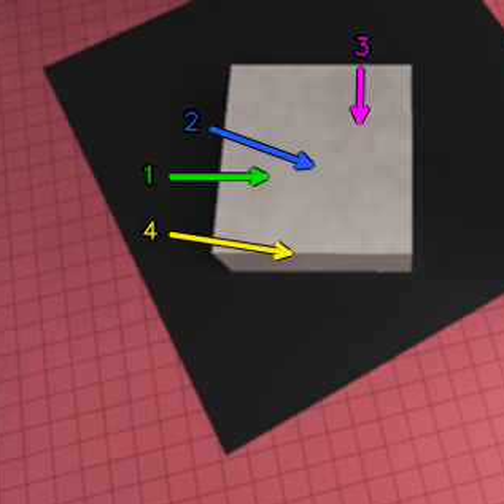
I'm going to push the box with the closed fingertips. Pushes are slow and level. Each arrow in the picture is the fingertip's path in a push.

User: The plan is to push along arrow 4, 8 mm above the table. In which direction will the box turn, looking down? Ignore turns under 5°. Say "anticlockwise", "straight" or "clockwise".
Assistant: anticlockwise
